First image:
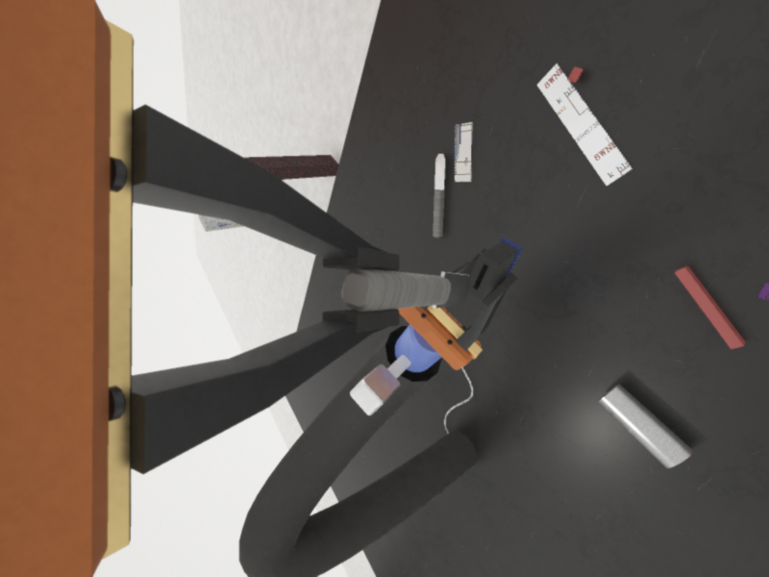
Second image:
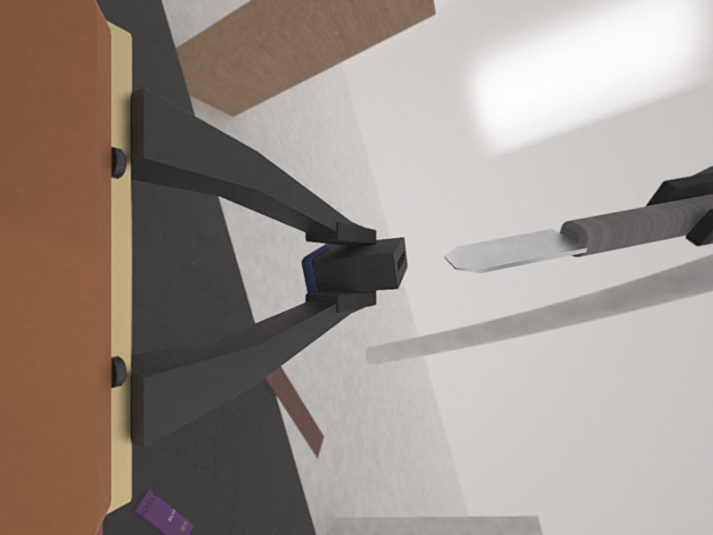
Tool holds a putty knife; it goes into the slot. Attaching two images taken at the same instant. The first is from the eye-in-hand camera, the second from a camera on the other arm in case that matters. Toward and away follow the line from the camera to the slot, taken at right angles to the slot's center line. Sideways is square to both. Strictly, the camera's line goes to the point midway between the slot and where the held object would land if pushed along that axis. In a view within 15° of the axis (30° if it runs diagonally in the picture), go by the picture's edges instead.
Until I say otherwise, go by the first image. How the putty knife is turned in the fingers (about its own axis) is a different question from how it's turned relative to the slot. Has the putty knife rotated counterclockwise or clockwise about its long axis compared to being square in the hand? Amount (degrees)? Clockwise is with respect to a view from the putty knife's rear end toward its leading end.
Clockwise, 16°
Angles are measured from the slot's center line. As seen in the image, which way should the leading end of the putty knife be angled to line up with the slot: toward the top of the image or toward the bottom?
top
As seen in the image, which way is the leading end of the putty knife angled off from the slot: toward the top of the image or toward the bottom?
bottom
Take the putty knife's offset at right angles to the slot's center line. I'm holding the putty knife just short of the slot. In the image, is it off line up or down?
down
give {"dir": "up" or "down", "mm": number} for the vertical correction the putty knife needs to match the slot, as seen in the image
{"dir": "up", "mm": 2}
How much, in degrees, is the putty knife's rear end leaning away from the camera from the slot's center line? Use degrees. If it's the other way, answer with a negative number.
-23
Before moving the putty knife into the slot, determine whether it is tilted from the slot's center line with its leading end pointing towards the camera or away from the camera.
Away
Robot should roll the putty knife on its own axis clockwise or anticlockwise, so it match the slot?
clockwise
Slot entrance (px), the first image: (480, 277)
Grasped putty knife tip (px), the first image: (468, 290)
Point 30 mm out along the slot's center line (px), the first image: (457, 293)
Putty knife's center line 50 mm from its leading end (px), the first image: (440, 289)
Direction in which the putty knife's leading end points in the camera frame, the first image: [0.50, 0.00, 0.86]
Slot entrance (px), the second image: (401, 260)
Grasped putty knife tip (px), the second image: (449, 262)
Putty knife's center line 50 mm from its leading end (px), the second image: (563, 240)
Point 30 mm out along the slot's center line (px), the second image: (479, 254)
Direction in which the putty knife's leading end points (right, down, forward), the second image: [-0.97, 0.18, -0.13]
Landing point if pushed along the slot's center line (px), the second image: (401, 266)
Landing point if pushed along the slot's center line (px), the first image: (482, 280)
